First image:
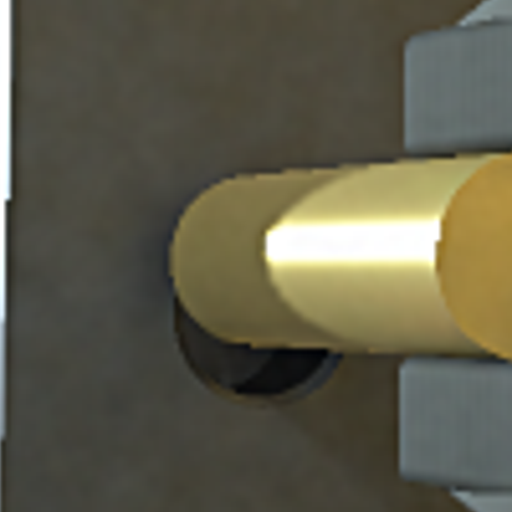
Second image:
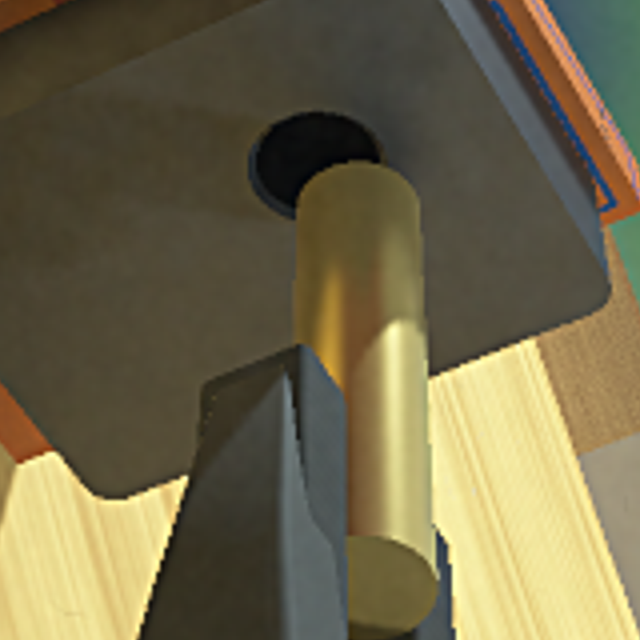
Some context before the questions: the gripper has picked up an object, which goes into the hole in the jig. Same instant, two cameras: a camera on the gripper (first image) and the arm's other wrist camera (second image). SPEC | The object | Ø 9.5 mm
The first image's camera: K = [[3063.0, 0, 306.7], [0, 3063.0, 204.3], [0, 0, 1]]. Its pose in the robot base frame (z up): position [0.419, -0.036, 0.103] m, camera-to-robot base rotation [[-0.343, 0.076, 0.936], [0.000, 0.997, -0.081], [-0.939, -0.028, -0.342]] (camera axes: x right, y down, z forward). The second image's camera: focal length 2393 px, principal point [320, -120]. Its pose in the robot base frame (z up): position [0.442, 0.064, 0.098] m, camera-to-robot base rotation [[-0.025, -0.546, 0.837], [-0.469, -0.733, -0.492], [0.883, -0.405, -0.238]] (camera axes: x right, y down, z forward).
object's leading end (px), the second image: [358, 211]
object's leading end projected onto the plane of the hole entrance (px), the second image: [357, 185]
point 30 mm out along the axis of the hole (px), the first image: [468, 319]
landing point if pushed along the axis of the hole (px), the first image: [233, 260]
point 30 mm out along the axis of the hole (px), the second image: [317, 441]
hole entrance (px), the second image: [317, 168]
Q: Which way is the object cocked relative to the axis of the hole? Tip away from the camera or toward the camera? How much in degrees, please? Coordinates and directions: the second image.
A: 0°
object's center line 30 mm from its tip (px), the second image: [361, 496]
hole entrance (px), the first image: [264, 313]
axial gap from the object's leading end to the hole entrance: 3.2 mm
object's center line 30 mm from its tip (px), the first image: [461, 257]
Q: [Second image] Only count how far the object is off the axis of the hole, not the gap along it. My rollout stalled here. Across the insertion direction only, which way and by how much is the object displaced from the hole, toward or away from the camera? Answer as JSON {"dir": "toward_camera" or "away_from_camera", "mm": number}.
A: {"dir": "away_from_camera", "mm": 1.8}
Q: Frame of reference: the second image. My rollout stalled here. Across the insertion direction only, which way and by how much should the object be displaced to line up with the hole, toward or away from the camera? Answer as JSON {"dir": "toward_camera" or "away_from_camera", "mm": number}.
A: {"dir": "toward_camera", "mm": 1.8}
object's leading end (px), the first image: [251, 260]
